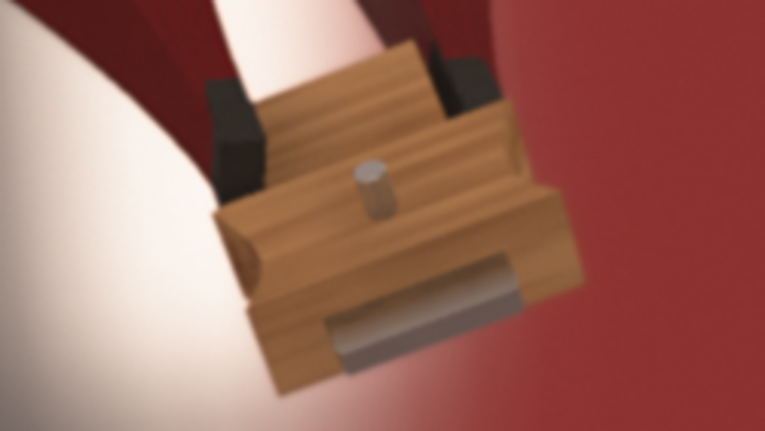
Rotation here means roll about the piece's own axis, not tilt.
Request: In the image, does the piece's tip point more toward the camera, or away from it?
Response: Toward

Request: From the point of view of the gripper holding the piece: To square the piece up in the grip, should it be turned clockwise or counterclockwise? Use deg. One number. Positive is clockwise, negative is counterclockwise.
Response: -19
